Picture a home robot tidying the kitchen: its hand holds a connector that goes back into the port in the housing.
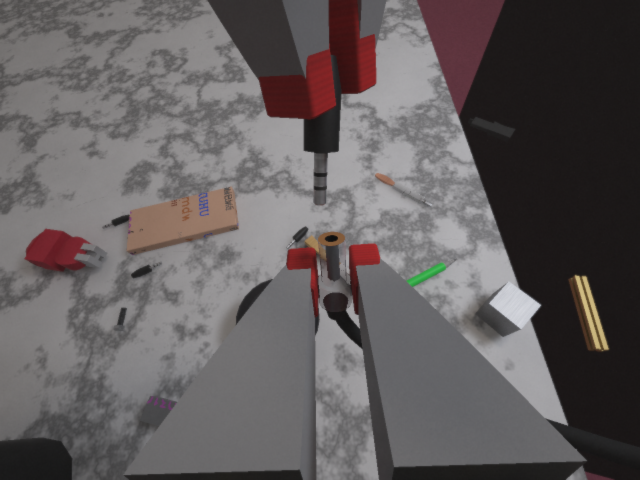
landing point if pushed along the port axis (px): (322, 240)
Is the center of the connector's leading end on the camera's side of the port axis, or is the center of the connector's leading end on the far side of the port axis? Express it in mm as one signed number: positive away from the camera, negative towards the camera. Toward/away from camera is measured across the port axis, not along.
-0.5
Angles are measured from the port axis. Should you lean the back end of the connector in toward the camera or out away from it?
toward
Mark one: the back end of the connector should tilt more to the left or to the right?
left
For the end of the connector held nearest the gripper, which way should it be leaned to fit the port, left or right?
left
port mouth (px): (331, 238)
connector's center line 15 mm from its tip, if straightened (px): (314, 148)
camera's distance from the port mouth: 8.7 cm
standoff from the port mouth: 11.3 mm
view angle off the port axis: 59°
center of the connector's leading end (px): (319, 204)
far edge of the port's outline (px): (331, 235)
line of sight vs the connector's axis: 74°
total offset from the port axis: 2.6 mm
